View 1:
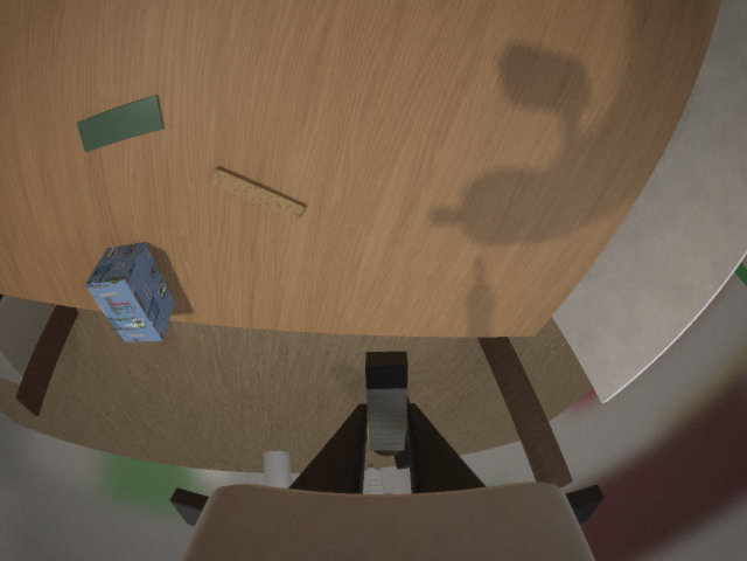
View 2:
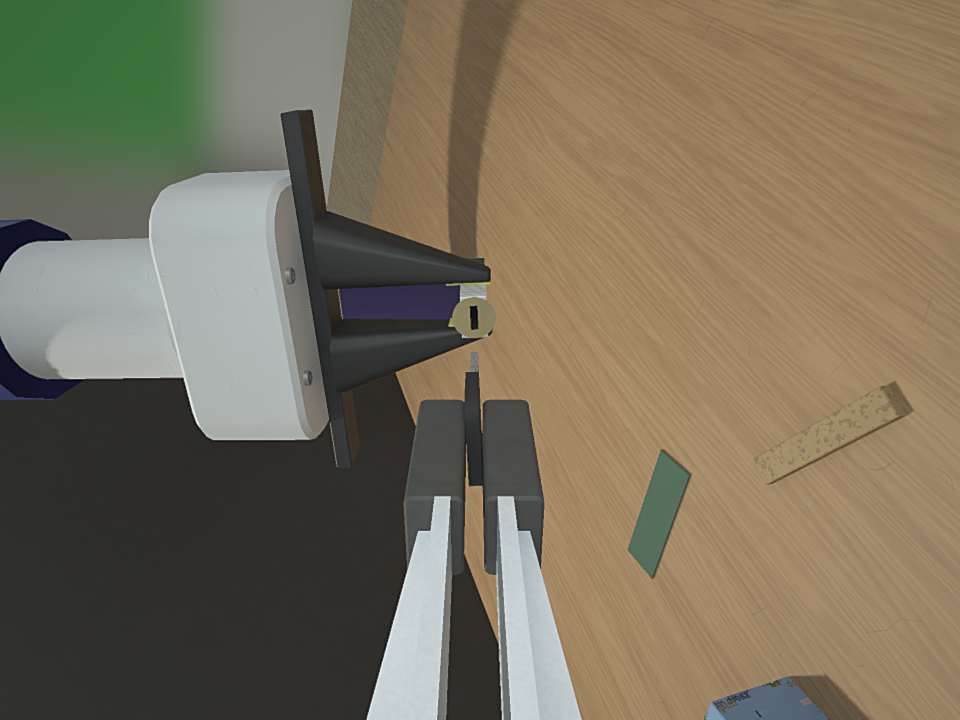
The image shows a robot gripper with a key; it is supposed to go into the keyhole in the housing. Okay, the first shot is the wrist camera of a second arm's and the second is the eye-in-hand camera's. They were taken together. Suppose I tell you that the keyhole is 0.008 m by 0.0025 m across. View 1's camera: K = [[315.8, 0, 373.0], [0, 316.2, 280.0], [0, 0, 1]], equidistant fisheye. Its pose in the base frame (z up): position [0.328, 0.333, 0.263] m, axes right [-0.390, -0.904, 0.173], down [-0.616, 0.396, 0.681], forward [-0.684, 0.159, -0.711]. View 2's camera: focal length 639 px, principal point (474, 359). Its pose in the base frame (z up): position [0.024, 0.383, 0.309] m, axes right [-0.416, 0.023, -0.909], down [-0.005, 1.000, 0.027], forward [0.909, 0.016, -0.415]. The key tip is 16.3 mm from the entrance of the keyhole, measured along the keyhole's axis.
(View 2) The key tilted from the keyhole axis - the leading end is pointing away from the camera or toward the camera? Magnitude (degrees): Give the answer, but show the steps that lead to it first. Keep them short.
If it were straight, the key would be seen about 25° from end-on
It's seen about 20° from end-on
Its back end leans 25 - 20 = 5° toward the camera, so its leading end points away from the camera
=> away, 5°
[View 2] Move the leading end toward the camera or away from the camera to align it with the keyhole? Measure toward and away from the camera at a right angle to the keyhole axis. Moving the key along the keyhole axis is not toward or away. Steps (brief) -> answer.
View 2: leading end at (475, 360), keyhole at (474, 317)
View 1: leading end at (370, 466), keyhole at (387, 443)
Let g be the gap along the axis, d the offset away from view 2's camera, and s the offset to the right in view 2
s ≈ 0.2 mm
In view 2 it looks 12.6 mm out along the axis: 0.35 g + 0.93 d = 12.6
In view 1 it looks 10.5 mm out along the axis: 0.64 g + 0.03 d - 0.77 s = 10.5
Solving: g = 16.3 mm, d = 7.4 mm
=> toward
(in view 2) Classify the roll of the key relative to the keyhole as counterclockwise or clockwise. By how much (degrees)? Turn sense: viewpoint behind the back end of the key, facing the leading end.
0°
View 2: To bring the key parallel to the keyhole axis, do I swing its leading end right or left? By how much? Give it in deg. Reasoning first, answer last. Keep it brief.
Leading end at (475, 360)
50 mm back along its center line: (473, 439)
If it were straight, that would be at (475, 454)
The difference has a component of 1.3 px left
At about 4.52 px/mm, that's 1.3 / 4.52 = 0.3 mm
Its back end leans asin(0.3 / 50) = 0° that way
=> 0°
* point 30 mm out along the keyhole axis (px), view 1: (387, 481)
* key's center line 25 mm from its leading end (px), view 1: (376, 493)
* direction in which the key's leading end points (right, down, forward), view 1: [-0.10, -0.93, -0.35]
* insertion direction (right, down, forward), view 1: [-0.03, -0.93, -0.35]
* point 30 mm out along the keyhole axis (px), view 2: (474, 357)
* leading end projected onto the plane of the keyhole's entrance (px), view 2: (474, 339)
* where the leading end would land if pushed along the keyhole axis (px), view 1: (369, 443)
